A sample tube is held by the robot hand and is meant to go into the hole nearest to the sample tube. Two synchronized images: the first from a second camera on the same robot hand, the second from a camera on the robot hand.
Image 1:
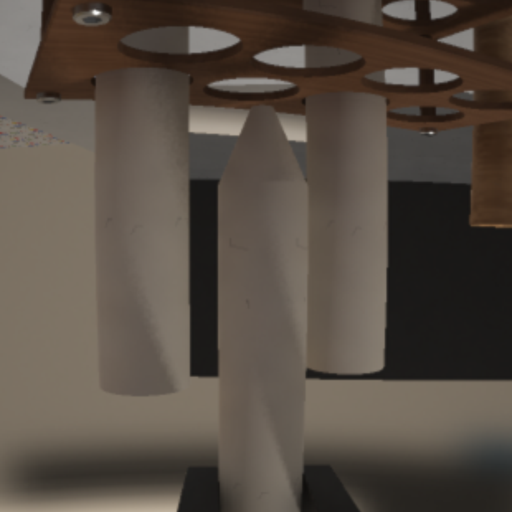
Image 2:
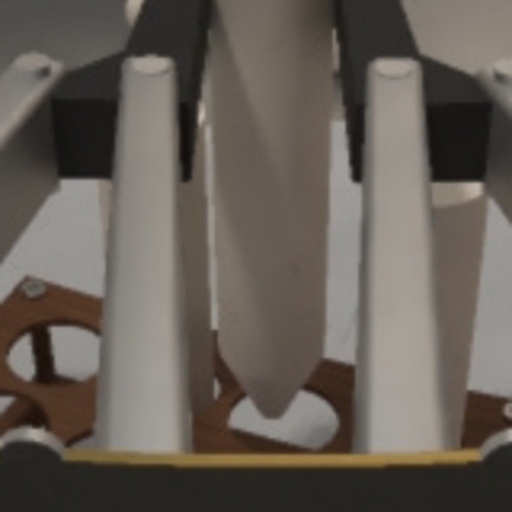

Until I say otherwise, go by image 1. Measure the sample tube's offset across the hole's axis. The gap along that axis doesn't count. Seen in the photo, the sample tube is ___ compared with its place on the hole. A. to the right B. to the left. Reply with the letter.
A

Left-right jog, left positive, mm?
2 mm

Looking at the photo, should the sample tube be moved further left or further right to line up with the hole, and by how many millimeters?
Further left, 2 mm

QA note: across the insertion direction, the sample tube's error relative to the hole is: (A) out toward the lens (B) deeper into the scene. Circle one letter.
A

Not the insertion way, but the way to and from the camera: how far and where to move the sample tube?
3 mm farther from the camera

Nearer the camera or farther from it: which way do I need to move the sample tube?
Farther from it.
